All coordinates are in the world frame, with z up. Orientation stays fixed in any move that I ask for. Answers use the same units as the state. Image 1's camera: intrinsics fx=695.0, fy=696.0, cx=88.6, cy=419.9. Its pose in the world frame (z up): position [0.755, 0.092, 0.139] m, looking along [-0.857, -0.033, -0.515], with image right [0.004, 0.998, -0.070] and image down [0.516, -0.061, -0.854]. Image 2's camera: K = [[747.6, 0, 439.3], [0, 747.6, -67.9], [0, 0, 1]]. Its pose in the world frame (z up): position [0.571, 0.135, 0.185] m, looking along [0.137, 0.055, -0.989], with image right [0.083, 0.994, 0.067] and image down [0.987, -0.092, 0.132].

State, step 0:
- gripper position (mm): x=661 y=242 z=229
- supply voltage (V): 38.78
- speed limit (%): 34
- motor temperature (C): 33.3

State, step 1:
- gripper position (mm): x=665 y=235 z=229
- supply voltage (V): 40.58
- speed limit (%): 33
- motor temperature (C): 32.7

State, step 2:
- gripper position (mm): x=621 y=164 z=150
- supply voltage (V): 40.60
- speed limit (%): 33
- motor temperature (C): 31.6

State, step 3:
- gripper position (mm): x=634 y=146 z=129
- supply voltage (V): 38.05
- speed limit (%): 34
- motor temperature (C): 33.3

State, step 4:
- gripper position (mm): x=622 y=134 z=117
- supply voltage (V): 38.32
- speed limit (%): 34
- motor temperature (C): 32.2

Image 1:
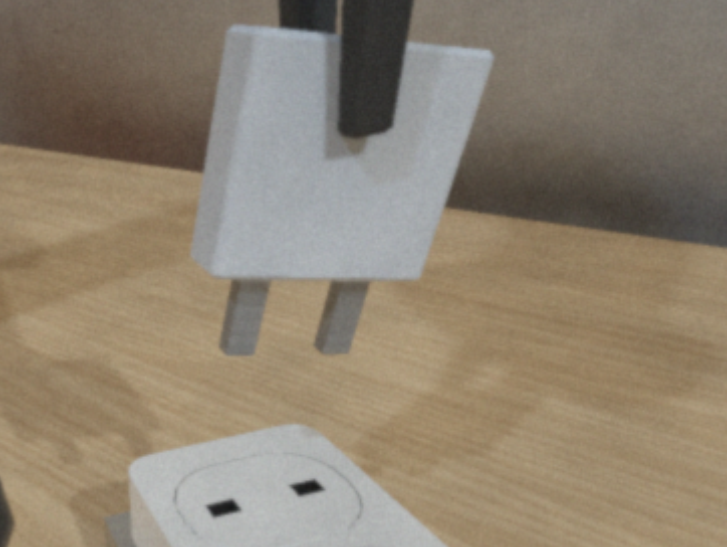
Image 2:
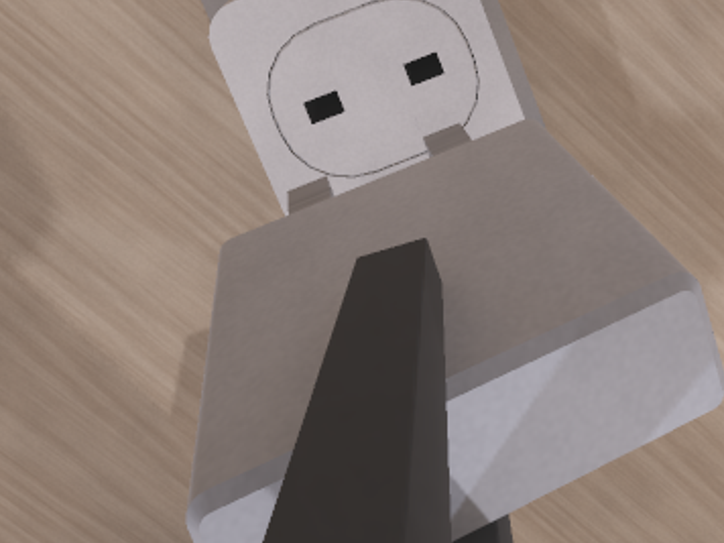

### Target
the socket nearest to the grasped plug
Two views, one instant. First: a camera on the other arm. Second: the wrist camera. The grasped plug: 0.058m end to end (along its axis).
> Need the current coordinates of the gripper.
x=622 y=134 z=117
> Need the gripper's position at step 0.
x=661 y=242 z=229
